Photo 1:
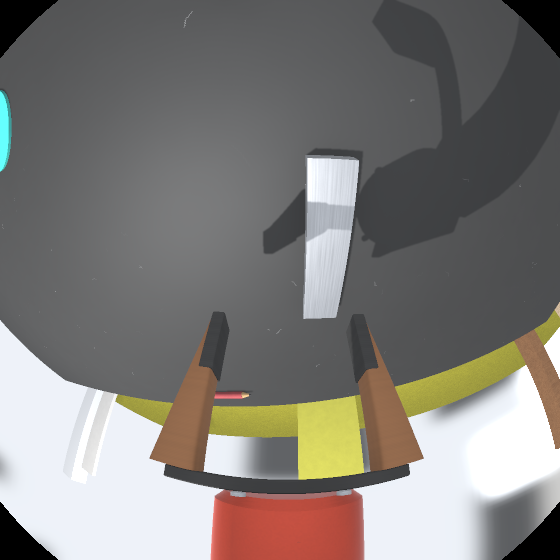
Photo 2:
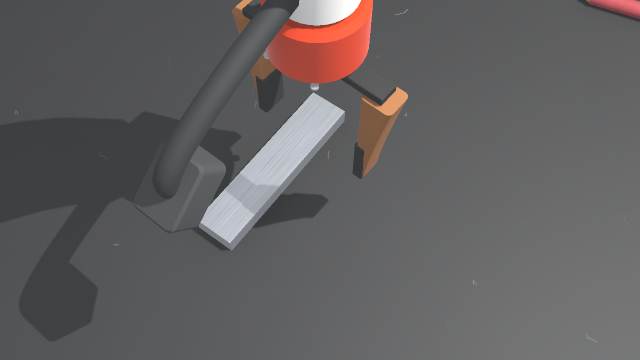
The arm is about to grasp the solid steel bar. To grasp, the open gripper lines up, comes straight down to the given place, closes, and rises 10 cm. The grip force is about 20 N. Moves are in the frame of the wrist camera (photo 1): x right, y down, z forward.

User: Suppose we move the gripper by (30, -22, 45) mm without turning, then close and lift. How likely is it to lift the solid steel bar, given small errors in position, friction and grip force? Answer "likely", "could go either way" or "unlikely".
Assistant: could go either way

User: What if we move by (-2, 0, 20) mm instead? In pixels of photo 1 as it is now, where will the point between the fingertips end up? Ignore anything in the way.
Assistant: (284, 318)

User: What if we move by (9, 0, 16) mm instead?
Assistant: (300, 318)
